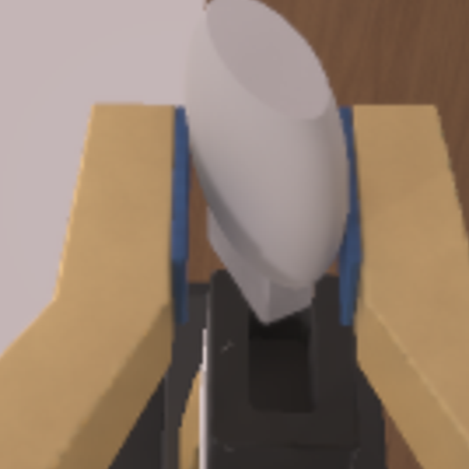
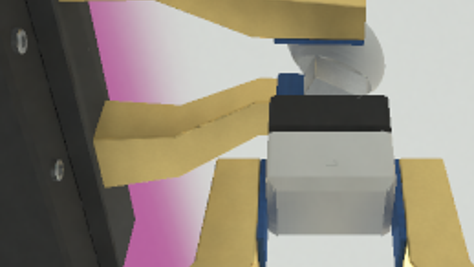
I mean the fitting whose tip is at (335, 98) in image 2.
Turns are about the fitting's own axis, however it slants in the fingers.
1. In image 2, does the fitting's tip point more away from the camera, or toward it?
Toward

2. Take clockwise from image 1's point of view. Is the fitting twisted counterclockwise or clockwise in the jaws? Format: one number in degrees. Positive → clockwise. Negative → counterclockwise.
-27
